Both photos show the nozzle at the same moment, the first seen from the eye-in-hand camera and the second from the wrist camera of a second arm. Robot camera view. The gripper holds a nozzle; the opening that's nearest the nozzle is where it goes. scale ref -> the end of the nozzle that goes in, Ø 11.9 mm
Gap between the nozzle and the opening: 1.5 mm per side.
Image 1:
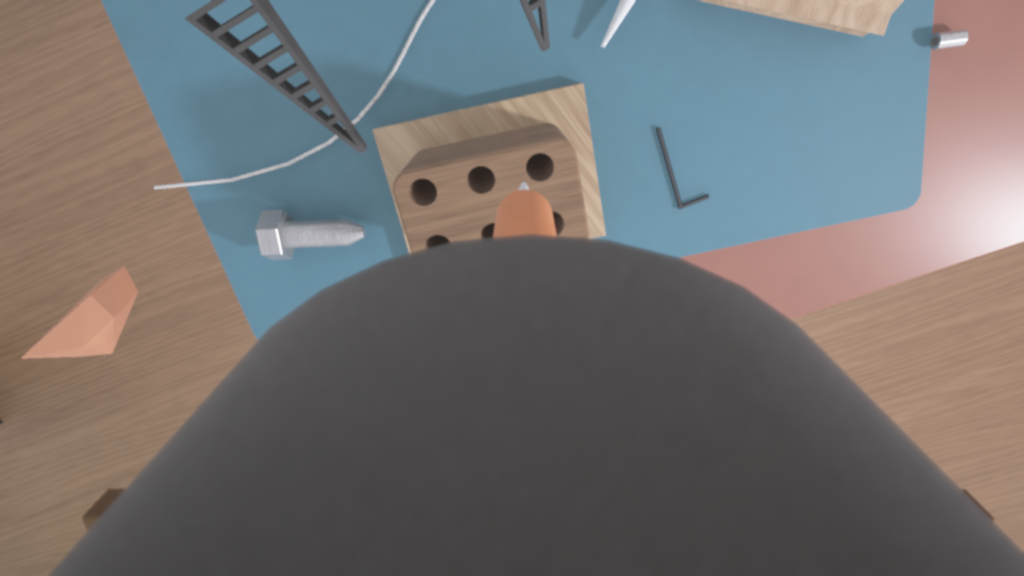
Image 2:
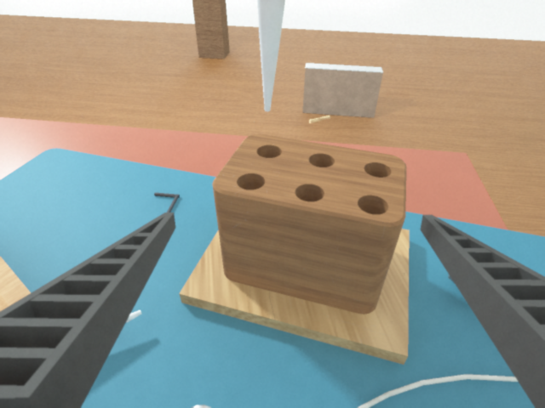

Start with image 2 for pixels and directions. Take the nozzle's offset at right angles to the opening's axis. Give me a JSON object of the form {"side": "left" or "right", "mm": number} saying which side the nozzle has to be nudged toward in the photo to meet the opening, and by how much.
{"side": "left", "mm": 8.7}
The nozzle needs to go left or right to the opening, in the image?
Left
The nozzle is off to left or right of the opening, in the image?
Right
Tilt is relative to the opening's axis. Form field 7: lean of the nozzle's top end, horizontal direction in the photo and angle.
Right, 2°
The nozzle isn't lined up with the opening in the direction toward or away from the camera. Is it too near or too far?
Too near
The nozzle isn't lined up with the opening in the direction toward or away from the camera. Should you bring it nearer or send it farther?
Farther
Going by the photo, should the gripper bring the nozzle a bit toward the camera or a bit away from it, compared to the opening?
A bit away from the camera, 5.6 mm.
